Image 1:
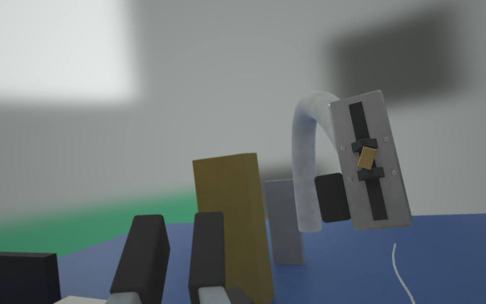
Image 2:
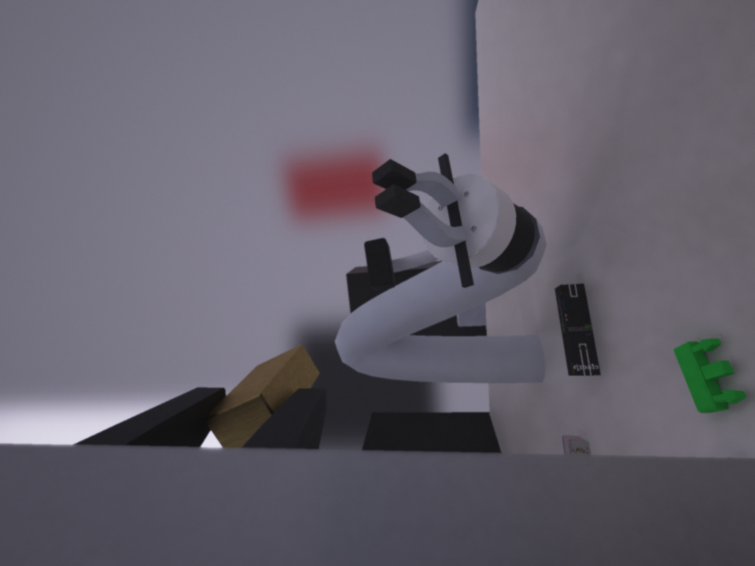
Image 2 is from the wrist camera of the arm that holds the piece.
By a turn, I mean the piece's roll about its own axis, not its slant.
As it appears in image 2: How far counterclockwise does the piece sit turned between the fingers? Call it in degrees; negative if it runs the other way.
27

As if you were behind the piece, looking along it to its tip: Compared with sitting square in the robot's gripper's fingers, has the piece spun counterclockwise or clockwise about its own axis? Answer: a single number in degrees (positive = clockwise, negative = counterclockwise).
-27
